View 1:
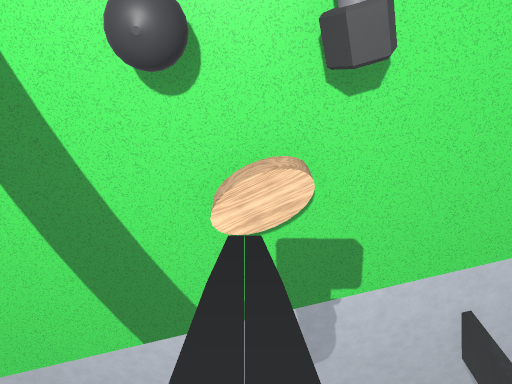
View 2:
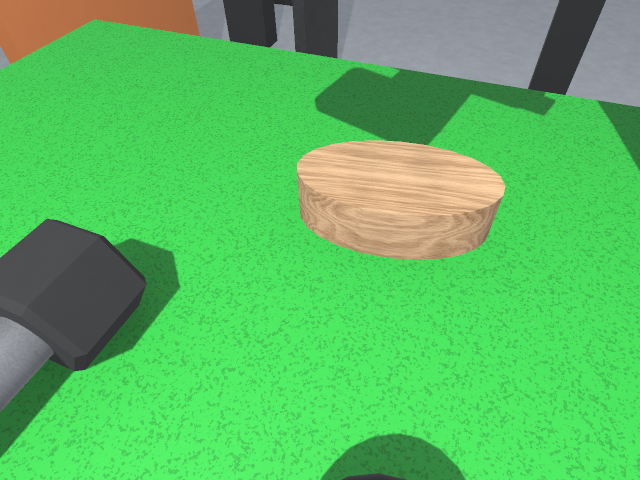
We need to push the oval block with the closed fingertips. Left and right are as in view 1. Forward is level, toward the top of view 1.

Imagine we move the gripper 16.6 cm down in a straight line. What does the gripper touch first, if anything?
Nothing
